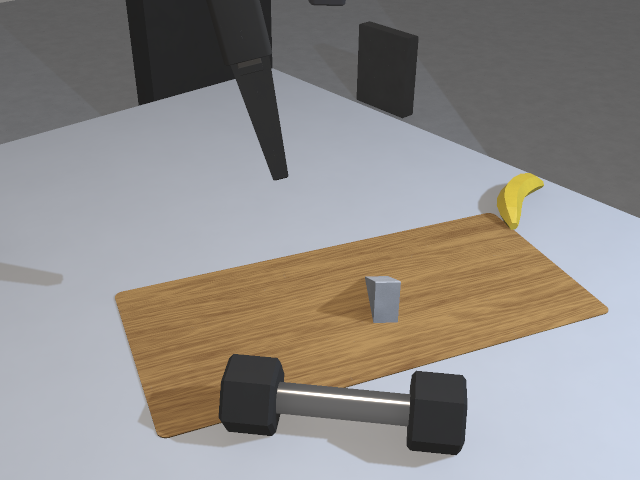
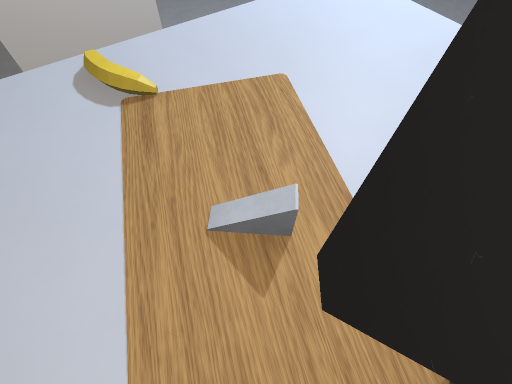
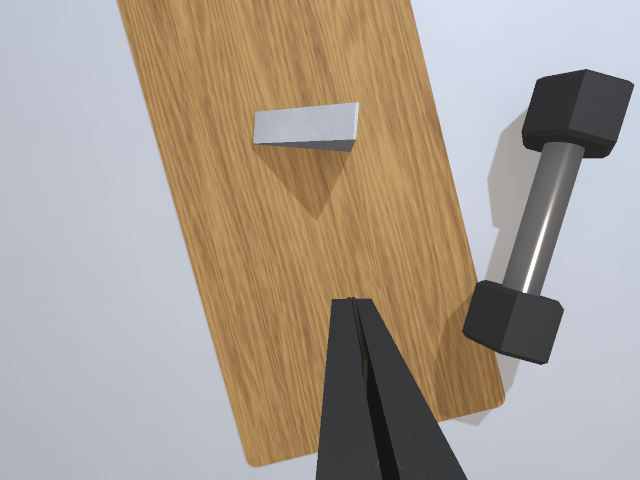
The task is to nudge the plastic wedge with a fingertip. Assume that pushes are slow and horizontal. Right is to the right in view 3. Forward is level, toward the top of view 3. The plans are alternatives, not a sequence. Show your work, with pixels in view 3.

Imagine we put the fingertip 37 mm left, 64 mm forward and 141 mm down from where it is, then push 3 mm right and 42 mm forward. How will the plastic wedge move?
Center of mass: [317, 128]
Path: [285, 176] to [289, 116]
Looking along the push, its line passes 20 mm left of the center of mass.
Pushing on the left turns it clockwise.
Answer: It slides, and turns clockwise by about 40° (seen from above).

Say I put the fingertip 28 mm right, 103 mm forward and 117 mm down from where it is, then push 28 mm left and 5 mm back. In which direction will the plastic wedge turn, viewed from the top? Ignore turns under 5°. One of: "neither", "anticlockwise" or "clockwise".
Center of mass: [317, 128]
Path: [381, 110] to [338, 117]
The line of the push goes through the center of mass.
That leaves almost no lever to turn it.
Answer: neither

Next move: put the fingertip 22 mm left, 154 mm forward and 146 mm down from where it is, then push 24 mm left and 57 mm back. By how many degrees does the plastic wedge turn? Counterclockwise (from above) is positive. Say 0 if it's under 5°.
Center of mass: [317, 128]
Path: [306, 49] to [273, 131]
Looking along the push, its line passes 30 mm right of the center of mass.
Pushing on the right turns it counterclockwise.
Answer: 32
